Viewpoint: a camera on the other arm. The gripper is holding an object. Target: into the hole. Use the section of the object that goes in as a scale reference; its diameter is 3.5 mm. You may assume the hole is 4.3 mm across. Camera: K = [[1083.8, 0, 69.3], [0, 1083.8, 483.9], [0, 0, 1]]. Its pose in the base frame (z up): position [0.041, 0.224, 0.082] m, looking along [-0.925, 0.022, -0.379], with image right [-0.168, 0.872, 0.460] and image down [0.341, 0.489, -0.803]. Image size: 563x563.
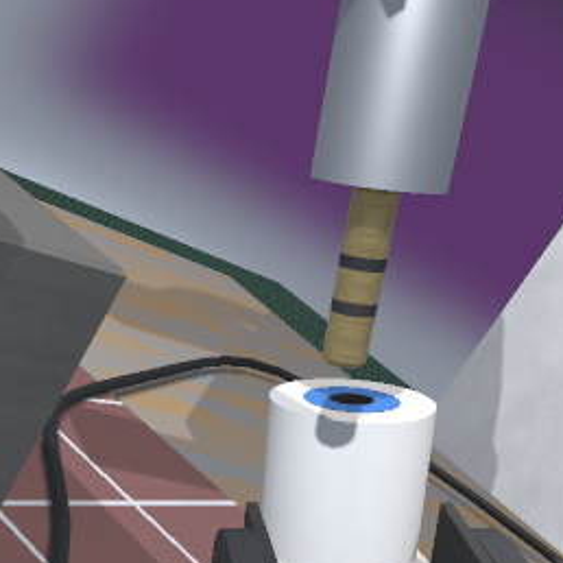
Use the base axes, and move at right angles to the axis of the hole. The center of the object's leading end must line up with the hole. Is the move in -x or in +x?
-x
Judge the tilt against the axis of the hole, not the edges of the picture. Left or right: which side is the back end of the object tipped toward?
Right
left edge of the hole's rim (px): (329, 397)
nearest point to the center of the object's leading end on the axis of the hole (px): (359, 324)
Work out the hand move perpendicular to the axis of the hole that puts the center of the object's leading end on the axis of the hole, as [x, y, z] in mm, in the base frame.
[-16.2, 2.3, 1.2]
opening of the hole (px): (351, 399)
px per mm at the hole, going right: 10.8
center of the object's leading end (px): (342, 364)
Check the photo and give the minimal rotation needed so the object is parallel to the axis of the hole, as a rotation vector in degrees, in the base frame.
[5, 0, 0]
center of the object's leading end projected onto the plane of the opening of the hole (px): (333, 450)
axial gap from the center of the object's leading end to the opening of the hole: 0.7 cm
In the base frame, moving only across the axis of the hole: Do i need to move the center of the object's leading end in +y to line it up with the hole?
yes
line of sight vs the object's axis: 77°
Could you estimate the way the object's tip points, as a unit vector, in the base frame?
[0.00, 0.38, -0.93]
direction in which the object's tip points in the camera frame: [-0.10, 0.93, 0.36]
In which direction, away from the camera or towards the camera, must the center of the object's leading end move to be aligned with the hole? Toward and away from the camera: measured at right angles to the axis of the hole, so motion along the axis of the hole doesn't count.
away
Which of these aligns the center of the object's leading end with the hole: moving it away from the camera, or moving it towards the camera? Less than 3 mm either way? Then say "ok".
away
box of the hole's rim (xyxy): [329, 393, 374, 405]
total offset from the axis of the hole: 1.6 cm
